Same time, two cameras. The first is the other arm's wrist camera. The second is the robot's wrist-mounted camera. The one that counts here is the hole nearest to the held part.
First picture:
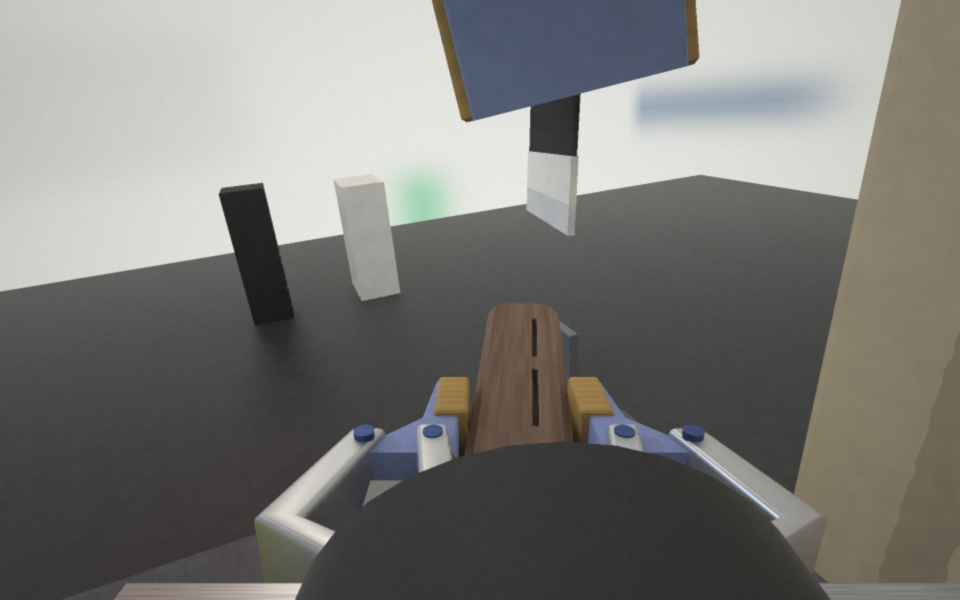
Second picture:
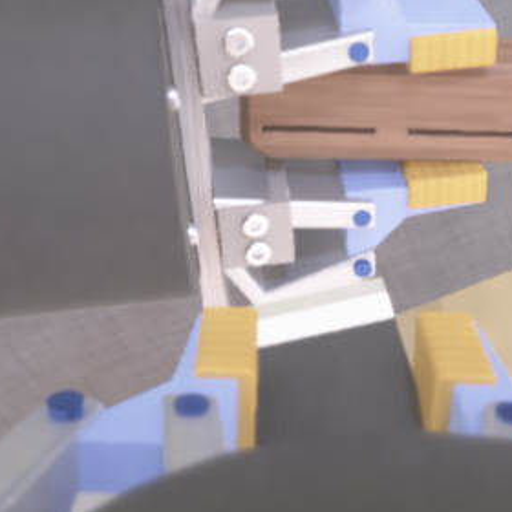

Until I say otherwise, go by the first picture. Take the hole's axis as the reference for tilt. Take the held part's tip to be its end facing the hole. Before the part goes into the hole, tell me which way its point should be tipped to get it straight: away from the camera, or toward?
Away
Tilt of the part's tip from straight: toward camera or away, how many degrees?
Toward, 7°
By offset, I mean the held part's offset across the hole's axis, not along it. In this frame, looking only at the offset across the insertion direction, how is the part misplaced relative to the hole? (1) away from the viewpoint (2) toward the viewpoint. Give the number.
2
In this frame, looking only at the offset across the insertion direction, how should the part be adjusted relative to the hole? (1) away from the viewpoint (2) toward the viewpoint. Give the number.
1
